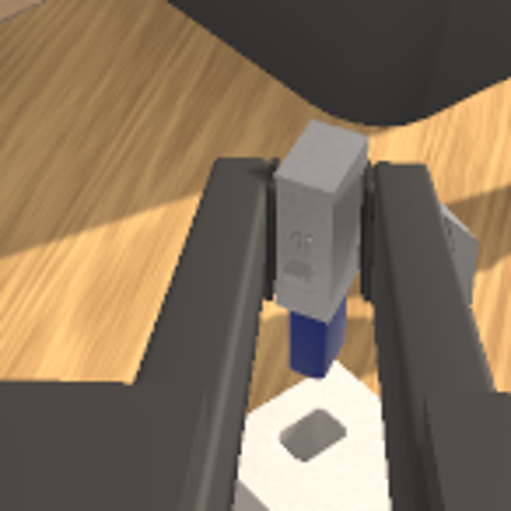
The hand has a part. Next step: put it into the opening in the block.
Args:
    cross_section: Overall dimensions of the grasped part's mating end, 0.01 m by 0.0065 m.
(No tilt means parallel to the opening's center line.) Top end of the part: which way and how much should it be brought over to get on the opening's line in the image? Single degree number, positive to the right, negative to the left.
5.7°

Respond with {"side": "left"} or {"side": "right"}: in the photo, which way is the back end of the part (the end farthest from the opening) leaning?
{"side": "left"}

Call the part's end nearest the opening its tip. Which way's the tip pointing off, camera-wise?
Away from the camera.

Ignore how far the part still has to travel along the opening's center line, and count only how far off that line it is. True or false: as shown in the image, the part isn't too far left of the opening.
False

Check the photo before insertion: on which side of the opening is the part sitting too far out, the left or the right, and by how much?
The left, 1.6 mm

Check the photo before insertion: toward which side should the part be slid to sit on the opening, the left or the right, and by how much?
The right, 1.6 mm

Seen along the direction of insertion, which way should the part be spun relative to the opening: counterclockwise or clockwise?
It should be spun clockwise.

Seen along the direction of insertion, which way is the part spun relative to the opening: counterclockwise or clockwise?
It's spun counterclockwise.

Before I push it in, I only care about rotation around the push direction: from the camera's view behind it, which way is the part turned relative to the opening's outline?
Counterclockwise

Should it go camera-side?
Yes.

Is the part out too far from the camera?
Yes

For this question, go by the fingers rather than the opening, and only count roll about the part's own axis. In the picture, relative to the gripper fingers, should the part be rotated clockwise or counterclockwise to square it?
It should be rotated counterclockwise.
